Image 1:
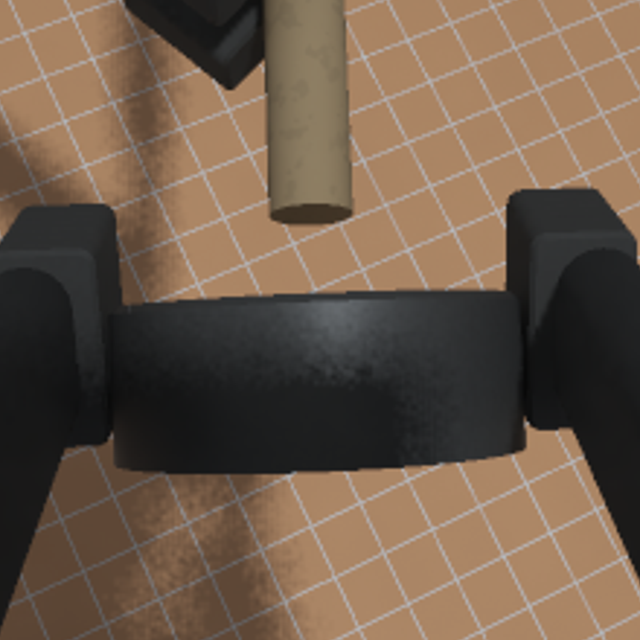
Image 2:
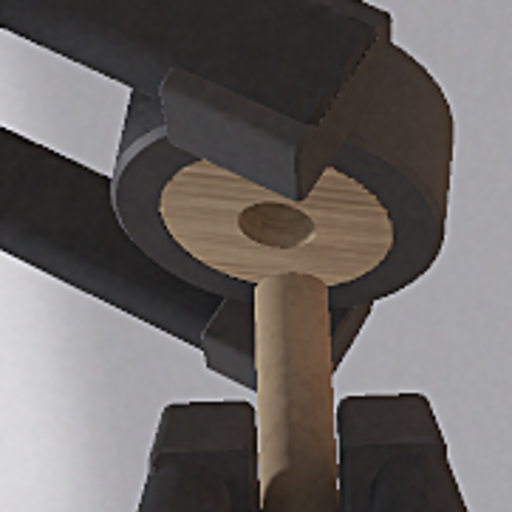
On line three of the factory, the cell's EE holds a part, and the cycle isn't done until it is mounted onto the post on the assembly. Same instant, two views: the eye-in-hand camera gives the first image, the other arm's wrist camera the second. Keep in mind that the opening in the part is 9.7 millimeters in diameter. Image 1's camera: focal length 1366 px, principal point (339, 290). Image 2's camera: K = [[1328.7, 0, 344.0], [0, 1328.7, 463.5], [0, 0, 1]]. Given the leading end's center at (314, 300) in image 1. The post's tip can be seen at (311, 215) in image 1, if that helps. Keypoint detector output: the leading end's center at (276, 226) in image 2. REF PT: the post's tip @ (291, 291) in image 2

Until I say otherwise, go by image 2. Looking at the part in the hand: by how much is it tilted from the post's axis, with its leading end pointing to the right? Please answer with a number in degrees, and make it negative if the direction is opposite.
-9.4
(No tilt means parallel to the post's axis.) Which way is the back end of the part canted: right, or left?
It's canted right.
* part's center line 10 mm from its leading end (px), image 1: (318, 399)
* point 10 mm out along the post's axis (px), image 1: (314, 309)
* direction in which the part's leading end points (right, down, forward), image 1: [-0.04, -1.00, 0.04]
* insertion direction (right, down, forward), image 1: [-0.04, -0.98, 0.21]
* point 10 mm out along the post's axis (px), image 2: (288, 221)
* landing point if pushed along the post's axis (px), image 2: (279, 292)
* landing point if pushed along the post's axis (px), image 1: (311, 211)
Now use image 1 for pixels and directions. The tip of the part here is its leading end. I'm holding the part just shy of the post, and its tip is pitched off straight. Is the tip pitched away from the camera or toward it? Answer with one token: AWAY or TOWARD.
TOWARD
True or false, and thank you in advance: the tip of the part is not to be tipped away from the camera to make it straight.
False
